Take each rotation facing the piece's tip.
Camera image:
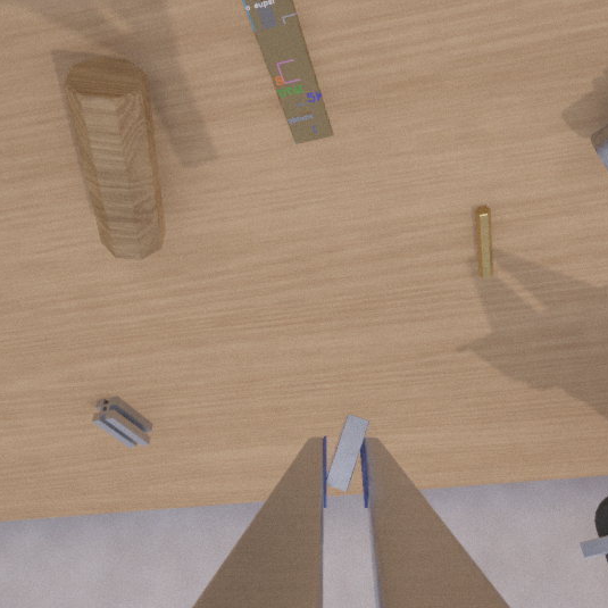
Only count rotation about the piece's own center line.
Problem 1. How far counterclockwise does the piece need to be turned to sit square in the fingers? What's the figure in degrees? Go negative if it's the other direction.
-19
